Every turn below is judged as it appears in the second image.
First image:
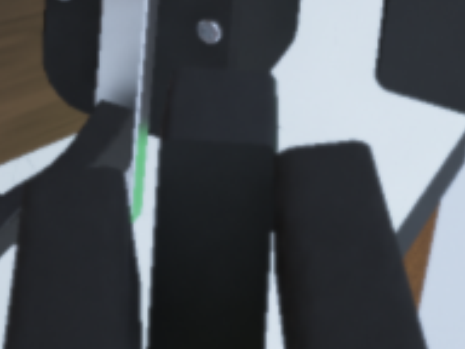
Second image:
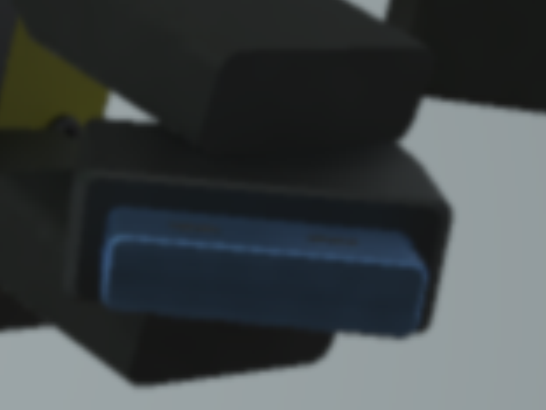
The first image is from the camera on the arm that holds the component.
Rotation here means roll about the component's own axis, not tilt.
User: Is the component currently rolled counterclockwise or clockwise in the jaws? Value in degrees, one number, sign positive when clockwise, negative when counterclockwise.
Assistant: -8
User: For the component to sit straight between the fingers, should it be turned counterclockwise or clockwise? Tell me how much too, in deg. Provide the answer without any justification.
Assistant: 8° clockwise
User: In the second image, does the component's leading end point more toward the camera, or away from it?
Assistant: Toward
